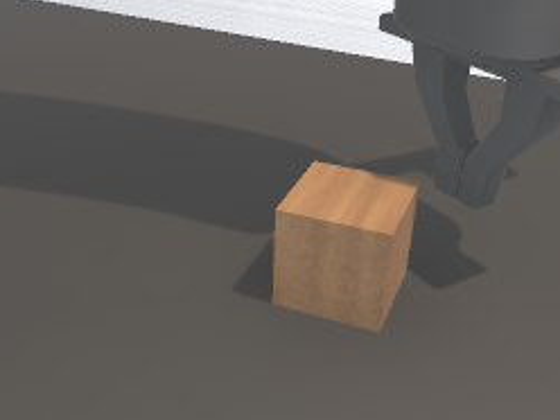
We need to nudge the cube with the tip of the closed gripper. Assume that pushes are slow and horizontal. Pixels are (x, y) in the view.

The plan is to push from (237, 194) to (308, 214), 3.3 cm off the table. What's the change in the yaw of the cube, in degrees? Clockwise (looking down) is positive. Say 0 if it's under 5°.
-31
